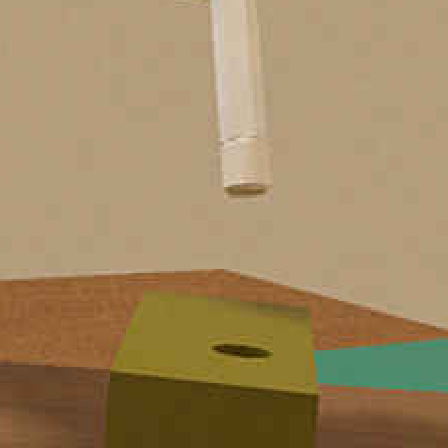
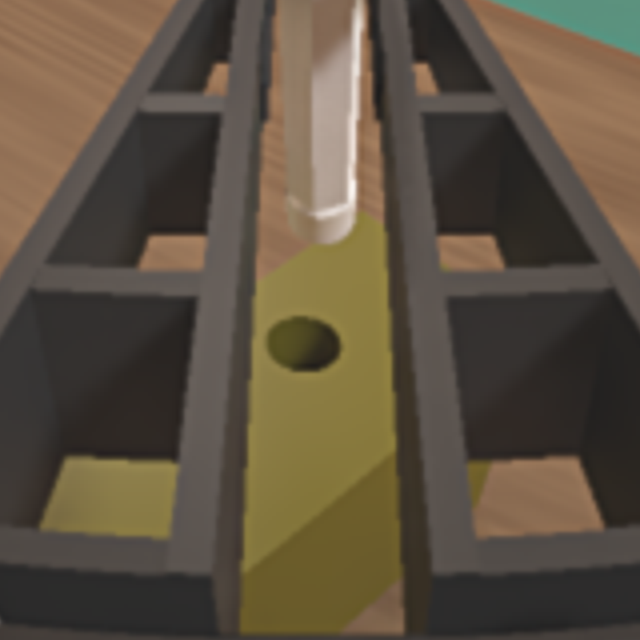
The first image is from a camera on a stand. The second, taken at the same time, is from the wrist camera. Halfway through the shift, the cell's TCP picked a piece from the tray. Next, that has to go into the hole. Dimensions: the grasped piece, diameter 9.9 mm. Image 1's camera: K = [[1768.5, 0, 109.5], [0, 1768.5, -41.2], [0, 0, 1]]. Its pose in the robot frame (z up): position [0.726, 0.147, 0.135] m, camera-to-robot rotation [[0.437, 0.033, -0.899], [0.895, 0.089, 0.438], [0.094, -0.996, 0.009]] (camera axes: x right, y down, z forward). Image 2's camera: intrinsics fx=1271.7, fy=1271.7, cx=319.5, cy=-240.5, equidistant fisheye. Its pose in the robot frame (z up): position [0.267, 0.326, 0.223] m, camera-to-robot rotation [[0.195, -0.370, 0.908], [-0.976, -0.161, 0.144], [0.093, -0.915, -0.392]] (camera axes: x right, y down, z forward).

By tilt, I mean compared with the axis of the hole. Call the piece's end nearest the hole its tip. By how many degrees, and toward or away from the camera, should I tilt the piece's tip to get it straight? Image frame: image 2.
20 degrees, toward the camera.
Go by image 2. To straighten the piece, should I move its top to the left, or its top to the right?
Top to the right
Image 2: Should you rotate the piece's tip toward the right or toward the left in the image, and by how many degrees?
Toward the left, 3°
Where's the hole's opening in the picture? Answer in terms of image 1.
x=241, y=351
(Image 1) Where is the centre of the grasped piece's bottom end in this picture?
x=247, y=193
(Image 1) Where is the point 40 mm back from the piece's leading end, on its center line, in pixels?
x=234, y=12
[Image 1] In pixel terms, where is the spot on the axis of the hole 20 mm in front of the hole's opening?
x=250, y=256
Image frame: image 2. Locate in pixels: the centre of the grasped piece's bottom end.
x=320, y=217
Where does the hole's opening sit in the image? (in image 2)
x=303, y=344
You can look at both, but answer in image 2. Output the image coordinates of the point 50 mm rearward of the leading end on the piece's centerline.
x=321, y=25
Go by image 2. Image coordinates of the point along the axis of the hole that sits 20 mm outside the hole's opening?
x=314, y=262
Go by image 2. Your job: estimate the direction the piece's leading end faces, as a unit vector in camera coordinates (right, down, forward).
[0.00, 0.73, 0.68]
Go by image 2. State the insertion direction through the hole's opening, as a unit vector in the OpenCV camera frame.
[-0.09, 0.92, 0.39]
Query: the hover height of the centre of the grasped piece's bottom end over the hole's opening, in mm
32.9 mm
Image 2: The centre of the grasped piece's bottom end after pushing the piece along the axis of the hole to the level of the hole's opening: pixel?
x=301, y=357
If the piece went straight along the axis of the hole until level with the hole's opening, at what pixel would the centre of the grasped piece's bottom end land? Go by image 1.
x=232, y=348
